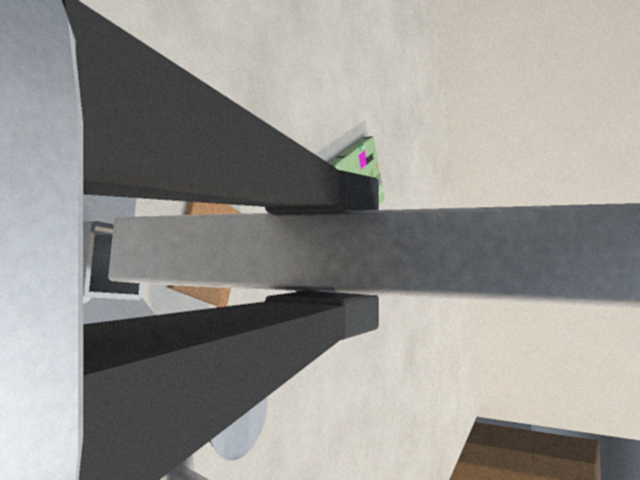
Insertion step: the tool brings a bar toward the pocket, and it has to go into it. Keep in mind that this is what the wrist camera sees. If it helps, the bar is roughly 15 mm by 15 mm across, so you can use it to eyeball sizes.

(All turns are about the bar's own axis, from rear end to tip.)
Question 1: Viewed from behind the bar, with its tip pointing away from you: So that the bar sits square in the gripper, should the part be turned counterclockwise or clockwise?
Counterclockwise
